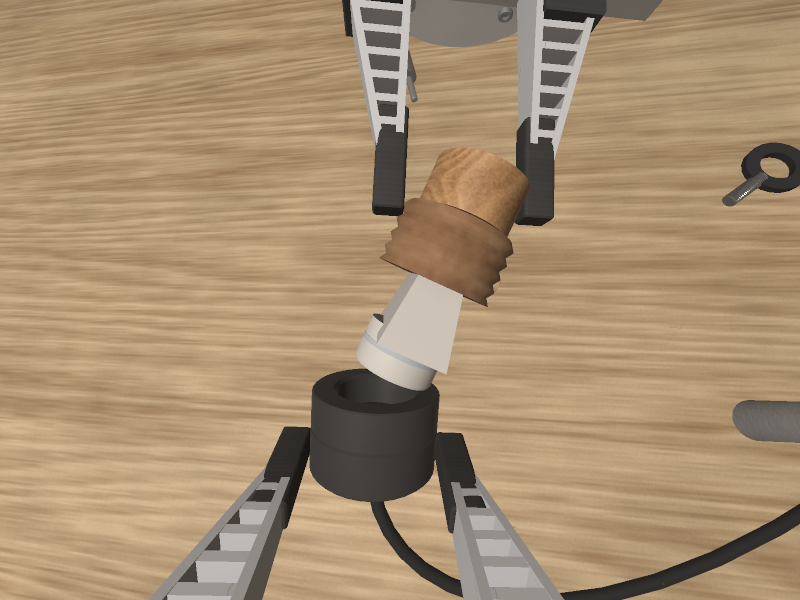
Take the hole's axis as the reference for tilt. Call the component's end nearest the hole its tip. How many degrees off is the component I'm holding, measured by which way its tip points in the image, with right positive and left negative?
-21°
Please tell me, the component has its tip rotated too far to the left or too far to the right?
Too far to the left.
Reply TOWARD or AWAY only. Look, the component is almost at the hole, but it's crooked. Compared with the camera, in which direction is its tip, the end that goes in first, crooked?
TOWARD
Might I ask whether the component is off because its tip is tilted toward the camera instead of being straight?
Yes
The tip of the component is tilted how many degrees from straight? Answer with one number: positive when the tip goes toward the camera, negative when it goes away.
+2°
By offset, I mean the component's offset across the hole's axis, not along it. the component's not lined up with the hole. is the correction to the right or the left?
to the left
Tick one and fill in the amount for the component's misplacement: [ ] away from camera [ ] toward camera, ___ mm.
Toward camera, 5 mm
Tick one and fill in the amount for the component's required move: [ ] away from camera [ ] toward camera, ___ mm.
Away from camera, 5 mm
